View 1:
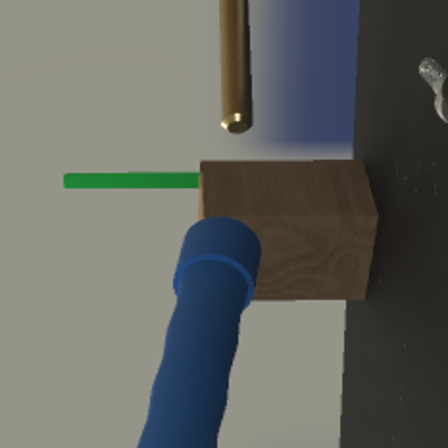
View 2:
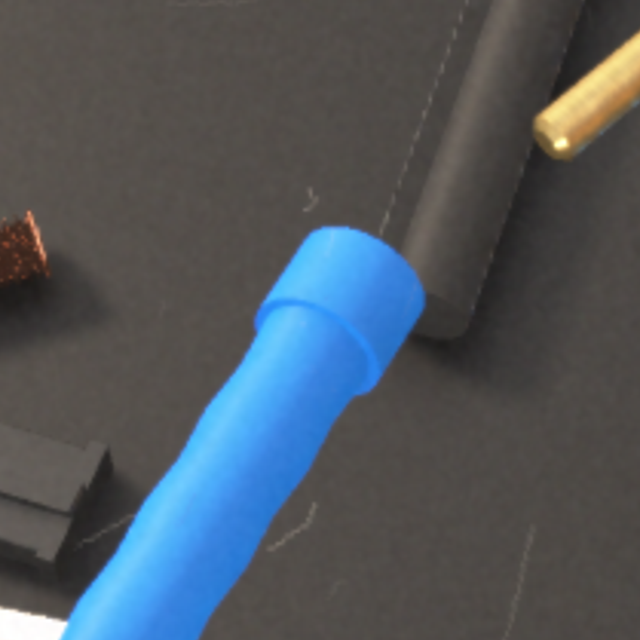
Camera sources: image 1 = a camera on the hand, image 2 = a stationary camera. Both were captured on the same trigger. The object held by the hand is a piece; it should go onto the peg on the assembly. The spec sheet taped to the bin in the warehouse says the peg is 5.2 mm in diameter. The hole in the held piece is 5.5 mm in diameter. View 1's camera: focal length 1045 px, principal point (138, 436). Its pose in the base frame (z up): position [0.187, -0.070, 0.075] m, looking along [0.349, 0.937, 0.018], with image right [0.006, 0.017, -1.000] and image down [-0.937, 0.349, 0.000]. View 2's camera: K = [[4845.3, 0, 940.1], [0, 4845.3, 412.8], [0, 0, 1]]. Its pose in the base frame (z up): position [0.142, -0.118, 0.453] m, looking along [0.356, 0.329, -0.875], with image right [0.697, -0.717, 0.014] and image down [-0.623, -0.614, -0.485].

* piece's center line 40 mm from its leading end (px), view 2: (161, 587)
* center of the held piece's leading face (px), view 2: (364, 274)
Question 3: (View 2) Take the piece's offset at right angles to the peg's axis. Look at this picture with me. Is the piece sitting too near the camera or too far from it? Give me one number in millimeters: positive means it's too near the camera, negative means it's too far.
+2.8 mm
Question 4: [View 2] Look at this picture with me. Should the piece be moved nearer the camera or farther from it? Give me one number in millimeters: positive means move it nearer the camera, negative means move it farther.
-2.8 mm
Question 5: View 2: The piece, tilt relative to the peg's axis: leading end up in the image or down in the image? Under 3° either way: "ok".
up
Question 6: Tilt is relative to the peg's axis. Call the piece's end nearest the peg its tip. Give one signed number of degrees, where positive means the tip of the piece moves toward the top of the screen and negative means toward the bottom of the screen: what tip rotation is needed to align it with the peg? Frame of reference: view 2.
-14
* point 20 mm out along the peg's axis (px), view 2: (392, 272)
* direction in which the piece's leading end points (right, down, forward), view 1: [0.19, -0.73, 0.65]
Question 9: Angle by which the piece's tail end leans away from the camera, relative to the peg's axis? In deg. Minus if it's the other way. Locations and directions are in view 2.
-19
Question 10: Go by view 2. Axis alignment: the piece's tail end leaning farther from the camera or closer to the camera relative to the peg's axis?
closer
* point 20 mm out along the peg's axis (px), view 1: (241, 231)
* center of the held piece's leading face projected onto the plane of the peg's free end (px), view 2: (543, 126)
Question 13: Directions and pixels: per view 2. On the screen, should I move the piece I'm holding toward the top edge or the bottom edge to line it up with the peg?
bottom
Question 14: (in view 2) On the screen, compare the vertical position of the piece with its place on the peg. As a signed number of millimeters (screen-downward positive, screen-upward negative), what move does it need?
+1.5 mm
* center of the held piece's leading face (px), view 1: (222, 248)
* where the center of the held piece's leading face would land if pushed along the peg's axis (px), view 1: (219, 128)
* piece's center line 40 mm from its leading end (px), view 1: (181, 430)
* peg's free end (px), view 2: (546, 144)
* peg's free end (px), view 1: (237, 127)
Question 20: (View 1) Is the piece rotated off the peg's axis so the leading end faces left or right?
right
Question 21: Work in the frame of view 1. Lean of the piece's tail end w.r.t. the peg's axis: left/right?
left
